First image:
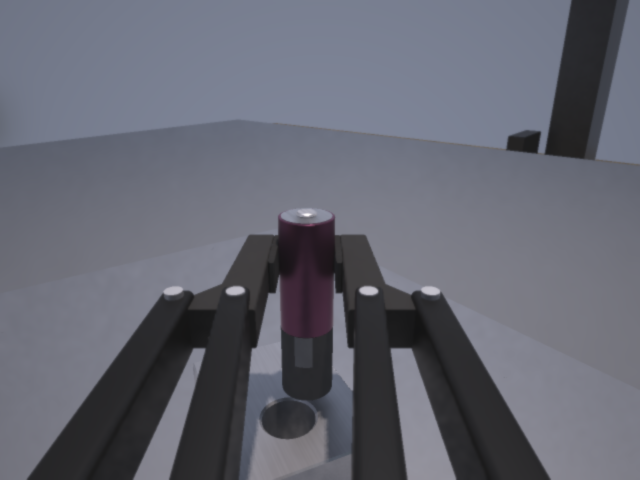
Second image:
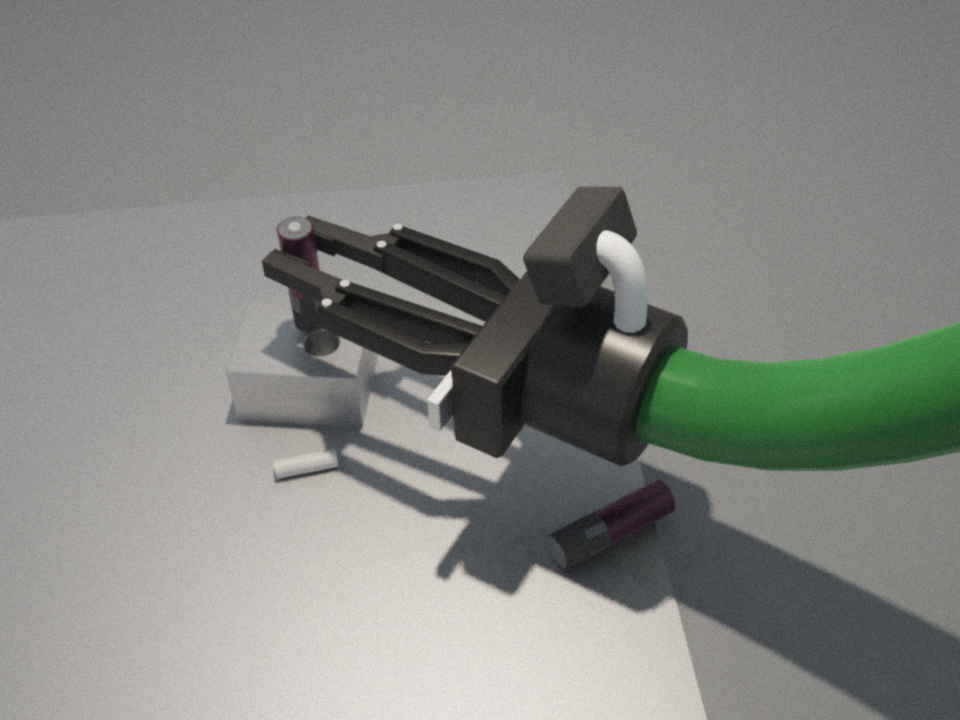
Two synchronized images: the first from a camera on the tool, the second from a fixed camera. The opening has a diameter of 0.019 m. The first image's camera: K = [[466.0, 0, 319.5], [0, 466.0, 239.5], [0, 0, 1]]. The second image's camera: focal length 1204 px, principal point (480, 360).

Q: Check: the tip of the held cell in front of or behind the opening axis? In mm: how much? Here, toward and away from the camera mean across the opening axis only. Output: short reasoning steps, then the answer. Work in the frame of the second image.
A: The second image: leading end at (311, 321), opening at (321, 342)
The first image: leading end at (307, 384), opening at (288, 417)
Let g be the gap along the axis, d the offset away from the second image's camera, and s the offset to the right in the second image
s ≈ -3.2 mm
In the second image it looks 12.2 mm out along the axis: 0.7 g + 0.71 d = 12.2
In the first image it looks 7.1 mm across the axis (right is positive): 0.8 d + 0.61 s = 7.1
Solving: g = 6.0 mm, d = 11.3 mm
=> behind, 11.3 mm
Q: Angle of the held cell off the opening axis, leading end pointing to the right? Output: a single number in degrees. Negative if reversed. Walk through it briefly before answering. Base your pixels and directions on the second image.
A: Leading end at (311, 321)
50 mm back along its center line: (298, 250)
If it were straight, that would be at (299, 251)
The difference has a component of 0.7 px to the left
At about 1.99 px/mm, that's 0.7 / 1.99 = 0.4 mm
Its back end leans asin(0.4 / 50) = 0° that way
=> 0
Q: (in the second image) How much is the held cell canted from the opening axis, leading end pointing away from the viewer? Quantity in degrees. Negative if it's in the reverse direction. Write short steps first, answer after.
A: Leading end at (311, 321)
50 mm back along its center line: (298, 250)
If it were straight, that would be at (299, 251)
The difference has a component of 0.8 px away from the viewer
At about 1.3 px/mm, that's 0.8 / 1.3 = 0.6 mm
Its back end leans asin(0.6 / 50) = 1° that way, so its leading end points toward the viewer
=> -1
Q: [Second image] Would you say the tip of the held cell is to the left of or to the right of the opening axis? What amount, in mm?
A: left, 3.2 mm
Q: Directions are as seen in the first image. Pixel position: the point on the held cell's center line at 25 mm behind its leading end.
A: (307, 325)
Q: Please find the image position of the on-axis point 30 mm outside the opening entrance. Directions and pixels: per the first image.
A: (286, 344)
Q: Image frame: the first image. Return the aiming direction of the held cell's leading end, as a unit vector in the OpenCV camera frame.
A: [-0.01, 0.94, 0.35]
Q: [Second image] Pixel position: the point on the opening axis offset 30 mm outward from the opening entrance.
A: (314, 302)
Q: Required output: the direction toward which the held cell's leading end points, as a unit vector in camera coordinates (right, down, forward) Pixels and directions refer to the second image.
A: [0.03, 0.69, 0.72]
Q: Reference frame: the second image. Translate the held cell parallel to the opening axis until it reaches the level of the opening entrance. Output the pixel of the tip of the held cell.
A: (312, 328)
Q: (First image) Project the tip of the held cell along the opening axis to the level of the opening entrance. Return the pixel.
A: (307, 397)
